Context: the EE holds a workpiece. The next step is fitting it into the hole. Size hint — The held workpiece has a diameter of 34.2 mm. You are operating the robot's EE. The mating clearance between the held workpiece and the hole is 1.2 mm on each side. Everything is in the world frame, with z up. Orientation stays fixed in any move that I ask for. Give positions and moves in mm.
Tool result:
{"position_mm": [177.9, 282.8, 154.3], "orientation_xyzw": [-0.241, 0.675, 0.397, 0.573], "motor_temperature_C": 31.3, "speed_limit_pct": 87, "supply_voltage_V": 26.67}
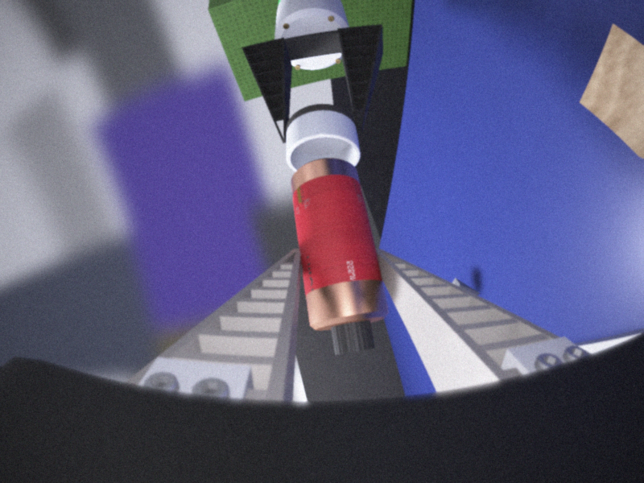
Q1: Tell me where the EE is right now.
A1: [177.9, 282.8, 154.3]

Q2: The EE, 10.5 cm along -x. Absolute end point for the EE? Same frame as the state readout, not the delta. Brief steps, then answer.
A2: Now at [177.9, 282.8, 154.3]
Move by [-105.0, 0.0, 0.0]
x: 177.9 - 105.0 = 72.9
y: 282.8 + 0.0 = 282.8
z: 154.3 + 0.0 = 154.3
So: [72.9, 282.8, 154.3]

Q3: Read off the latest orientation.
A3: [-0.241, 0.675, 0.397, 0.573]
